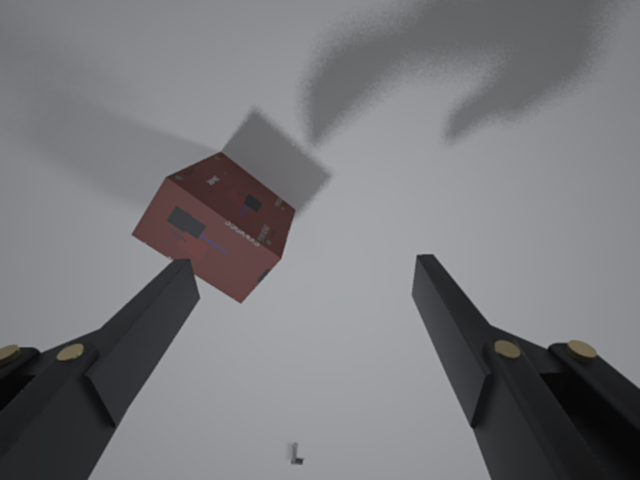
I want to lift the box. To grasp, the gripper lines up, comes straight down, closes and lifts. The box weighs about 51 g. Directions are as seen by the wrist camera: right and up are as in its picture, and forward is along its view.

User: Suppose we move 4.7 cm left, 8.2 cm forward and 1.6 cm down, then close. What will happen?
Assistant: It slips out as the fingers close.

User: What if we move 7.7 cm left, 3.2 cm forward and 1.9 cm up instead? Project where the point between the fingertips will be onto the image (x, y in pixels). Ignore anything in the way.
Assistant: [150, 230]

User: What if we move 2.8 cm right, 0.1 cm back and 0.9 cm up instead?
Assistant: [378, 253]

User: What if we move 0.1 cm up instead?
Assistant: [303, 273]

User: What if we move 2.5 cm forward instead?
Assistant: [306, 270]
